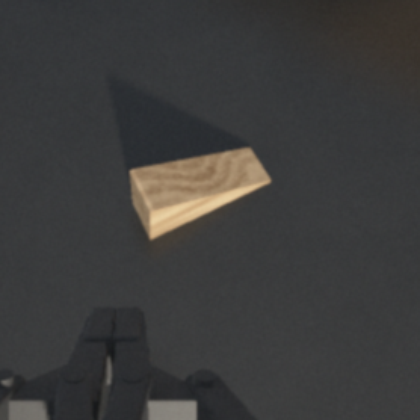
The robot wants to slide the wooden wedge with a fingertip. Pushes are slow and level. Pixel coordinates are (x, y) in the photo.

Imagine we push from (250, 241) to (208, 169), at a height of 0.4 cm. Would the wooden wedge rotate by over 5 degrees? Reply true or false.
true
